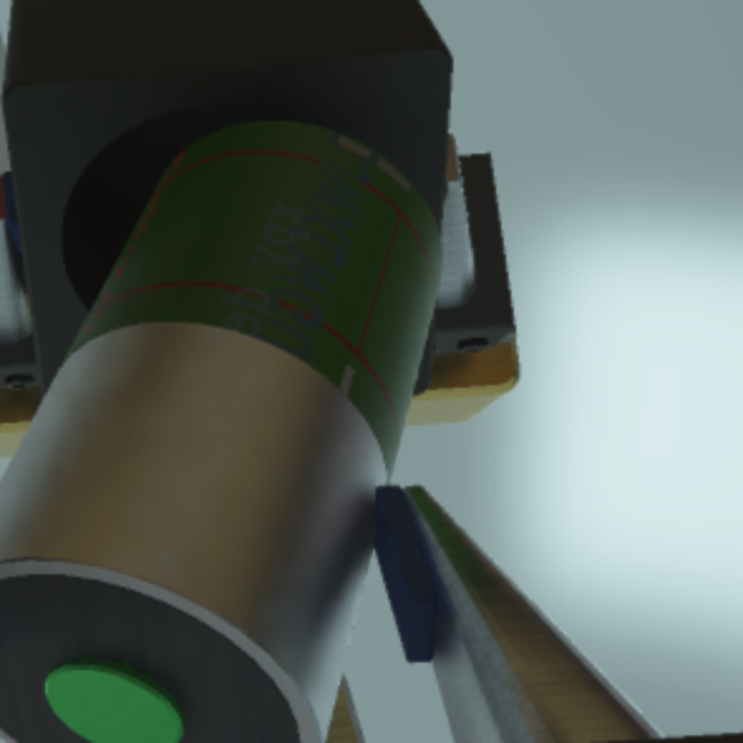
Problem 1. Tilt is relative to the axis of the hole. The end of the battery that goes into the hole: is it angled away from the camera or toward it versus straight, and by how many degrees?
Toward the camera, 3°
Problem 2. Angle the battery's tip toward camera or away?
away
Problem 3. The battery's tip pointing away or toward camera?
toward
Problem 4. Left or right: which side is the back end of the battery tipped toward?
Left
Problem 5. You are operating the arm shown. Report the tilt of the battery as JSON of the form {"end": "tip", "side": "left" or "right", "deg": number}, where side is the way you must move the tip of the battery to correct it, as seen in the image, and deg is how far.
{"end": "tip", "side": "left", "deg": 22}
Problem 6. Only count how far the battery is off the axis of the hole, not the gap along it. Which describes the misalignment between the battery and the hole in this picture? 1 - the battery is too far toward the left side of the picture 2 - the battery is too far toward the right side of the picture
2
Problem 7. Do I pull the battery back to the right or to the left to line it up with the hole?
left
